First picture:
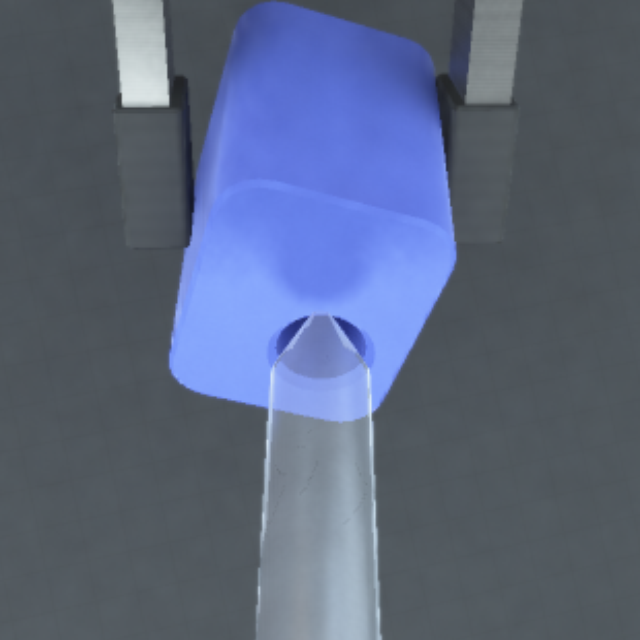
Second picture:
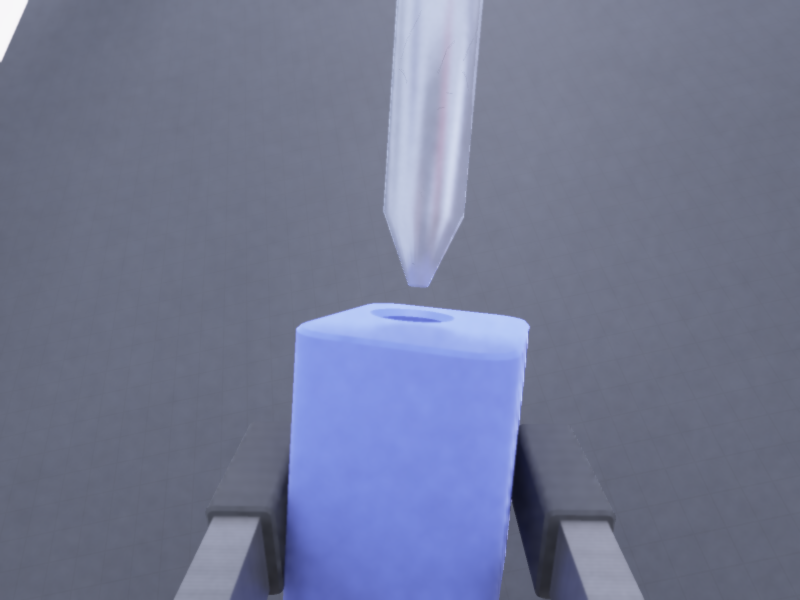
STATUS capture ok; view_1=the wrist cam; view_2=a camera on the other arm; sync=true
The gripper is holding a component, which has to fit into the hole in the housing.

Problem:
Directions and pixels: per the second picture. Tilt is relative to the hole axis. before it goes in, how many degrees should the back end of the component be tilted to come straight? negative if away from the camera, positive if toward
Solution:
-2.1°
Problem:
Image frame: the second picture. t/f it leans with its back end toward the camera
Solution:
true
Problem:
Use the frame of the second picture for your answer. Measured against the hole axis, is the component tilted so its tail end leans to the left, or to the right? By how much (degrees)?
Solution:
left, 0.1 deg
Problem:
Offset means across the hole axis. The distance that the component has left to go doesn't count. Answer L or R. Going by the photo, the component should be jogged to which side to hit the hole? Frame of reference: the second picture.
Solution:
L
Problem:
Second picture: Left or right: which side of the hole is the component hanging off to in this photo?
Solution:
right
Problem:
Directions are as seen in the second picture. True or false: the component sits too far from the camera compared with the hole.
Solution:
False
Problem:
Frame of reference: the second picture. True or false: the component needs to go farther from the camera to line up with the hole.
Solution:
True
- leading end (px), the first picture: (320, 319)
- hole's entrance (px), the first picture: (321, 354)
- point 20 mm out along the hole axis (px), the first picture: (319, 459)
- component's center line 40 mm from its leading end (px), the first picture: (318, 566)
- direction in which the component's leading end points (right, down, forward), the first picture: [0.01, -0.73, 0.69]
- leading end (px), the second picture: (418, 285)
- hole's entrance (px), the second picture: (412, 315)
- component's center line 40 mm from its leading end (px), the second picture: (438, 18)
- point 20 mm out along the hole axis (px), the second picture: (420, 207)
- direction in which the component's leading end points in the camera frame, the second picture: [-0.07, 0.99, 0.15]
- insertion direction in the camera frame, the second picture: [-0.07, 0.99, 0.12]
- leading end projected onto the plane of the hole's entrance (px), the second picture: (414, 327)
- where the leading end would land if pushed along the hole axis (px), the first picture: (321, 285)
